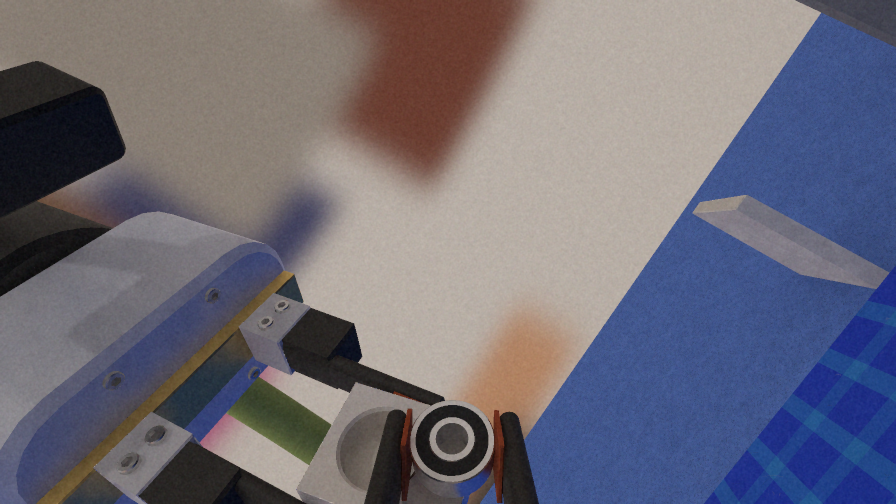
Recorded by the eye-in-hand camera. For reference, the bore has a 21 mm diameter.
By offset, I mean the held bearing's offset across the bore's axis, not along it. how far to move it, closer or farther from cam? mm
farther, 5.3 mm

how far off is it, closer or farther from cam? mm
closer, 5.3 mm

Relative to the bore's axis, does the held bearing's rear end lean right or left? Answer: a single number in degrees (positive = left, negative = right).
2

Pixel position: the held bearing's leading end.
[453, 454]

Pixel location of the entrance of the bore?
[380, 447]

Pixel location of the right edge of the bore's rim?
[421, 441]

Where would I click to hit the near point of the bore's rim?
[382, 489]

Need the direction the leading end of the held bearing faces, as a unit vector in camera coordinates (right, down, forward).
[0.04, 0.76, 0.65]

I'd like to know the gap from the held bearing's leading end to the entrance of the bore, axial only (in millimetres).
1.7

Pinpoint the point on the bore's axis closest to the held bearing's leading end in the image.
[380, 444]

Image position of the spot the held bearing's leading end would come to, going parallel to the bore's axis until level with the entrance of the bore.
[453, 457]
